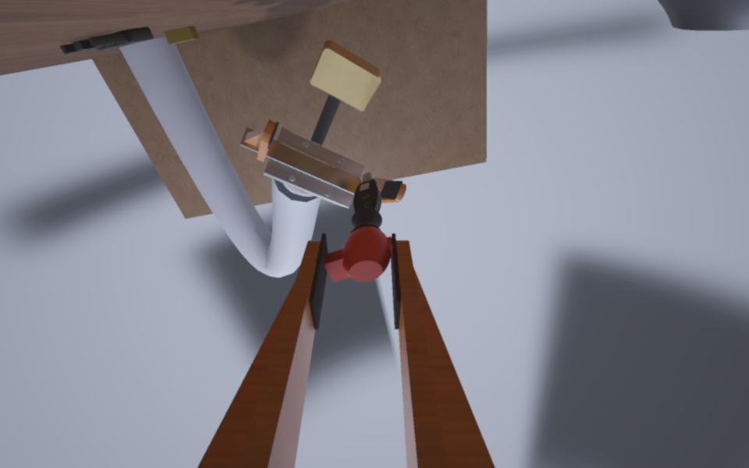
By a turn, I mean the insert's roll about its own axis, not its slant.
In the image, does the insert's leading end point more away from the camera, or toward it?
Away
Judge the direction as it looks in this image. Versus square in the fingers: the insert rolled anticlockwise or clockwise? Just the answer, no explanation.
Anticlockwise
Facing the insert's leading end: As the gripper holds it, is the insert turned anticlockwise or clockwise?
Clockwise
